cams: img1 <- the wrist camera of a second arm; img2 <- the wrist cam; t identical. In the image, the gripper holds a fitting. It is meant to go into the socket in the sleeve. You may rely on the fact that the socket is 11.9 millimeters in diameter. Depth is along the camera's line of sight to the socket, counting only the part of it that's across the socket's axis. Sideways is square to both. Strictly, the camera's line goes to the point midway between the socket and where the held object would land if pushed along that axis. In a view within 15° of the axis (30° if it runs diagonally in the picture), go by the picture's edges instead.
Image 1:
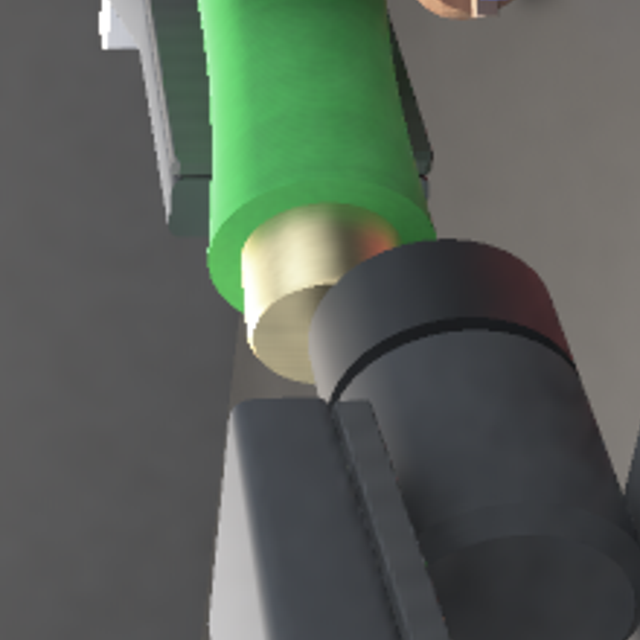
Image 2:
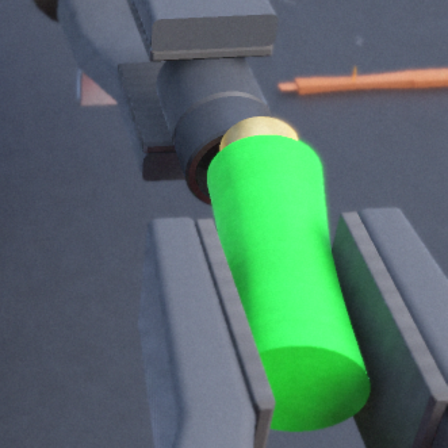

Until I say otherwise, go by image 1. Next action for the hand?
Tilt the fitting's tail end 5° left and 8° to the far side, pivoting on its tip. Shift the fitting 5.9 mm right. Then push it straight in.
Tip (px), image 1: (331, 335)
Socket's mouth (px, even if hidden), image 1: (429, 329)
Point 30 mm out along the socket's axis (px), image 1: (352, 65)
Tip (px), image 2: (258, 144)
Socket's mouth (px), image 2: (238, 170)
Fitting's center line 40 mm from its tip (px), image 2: (296, 383)
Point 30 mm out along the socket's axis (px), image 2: (302, 329)
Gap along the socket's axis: 1.5 mm
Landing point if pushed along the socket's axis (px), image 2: (255, 138)
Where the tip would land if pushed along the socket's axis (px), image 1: (335, 350)
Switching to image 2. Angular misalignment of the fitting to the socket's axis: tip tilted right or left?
Right
